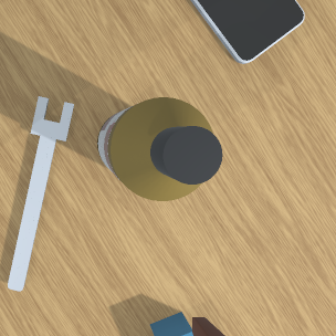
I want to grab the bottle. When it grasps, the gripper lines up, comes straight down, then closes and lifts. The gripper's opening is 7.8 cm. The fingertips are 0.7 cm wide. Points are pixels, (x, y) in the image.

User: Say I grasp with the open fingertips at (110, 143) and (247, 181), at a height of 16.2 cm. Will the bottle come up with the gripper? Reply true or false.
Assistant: true
